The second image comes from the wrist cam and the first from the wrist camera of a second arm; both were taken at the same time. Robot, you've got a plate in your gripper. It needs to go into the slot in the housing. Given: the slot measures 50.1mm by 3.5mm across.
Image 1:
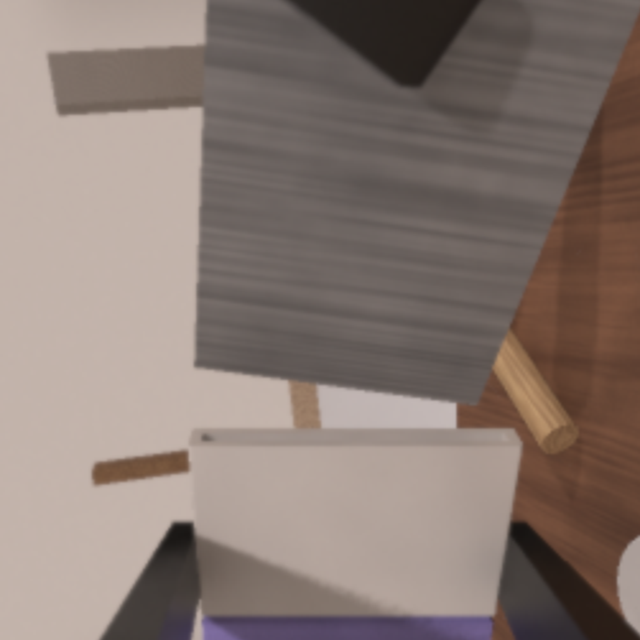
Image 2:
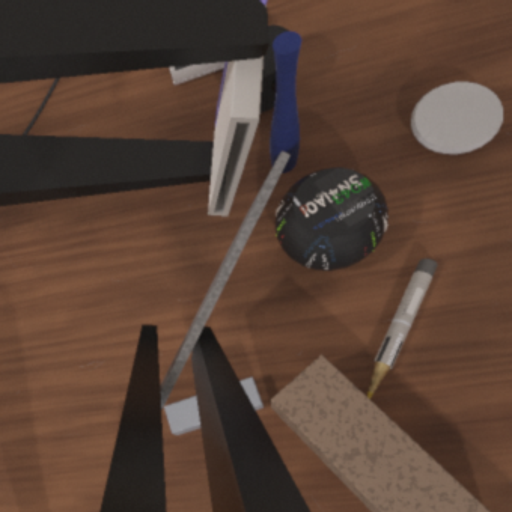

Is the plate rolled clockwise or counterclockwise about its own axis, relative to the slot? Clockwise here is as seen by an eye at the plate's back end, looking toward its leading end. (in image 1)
Clockwise
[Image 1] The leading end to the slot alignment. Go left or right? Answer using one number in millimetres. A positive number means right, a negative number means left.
3
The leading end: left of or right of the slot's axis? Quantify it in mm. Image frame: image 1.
Left, 3 mm
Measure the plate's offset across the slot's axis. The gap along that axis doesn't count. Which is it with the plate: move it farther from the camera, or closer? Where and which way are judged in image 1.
Move it closer to the camera, 11 mm.
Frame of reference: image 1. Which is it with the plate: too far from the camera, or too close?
Too far from the camera, 11 mm.
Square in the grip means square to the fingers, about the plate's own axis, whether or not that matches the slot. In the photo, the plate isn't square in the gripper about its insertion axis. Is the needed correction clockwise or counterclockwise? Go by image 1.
Clockwise
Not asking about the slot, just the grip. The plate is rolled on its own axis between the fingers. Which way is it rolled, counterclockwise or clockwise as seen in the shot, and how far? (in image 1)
Counterclockwise, 2°
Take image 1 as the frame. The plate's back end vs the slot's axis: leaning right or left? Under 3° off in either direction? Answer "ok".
Right
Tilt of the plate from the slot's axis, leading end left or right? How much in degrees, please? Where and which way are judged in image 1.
Left, 9°
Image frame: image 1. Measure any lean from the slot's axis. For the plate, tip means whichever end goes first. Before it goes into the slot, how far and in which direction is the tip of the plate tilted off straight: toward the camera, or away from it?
21° away from the camera
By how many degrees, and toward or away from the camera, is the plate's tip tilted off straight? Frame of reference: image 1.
21 degrees, away from the camera.
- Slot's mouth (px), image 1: (353, 436)
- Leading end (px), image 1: (337, 383)
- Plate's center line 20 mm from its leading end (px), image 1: (359, 281)
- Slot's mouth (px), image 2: (228, 175)
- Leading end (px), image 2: (264, 189)
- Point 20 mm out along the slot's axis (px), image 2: (224, 235)
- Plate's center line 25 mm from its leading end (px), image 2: (227, 263)
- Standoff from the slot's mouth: 5 mm
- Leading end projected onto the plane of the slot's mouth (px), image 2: (265, 173)
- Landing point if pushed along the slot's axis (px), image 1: (336, 412)
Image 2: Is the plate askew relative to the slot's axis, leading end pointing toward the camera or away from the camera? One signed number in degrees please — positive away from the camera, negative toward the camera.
-4
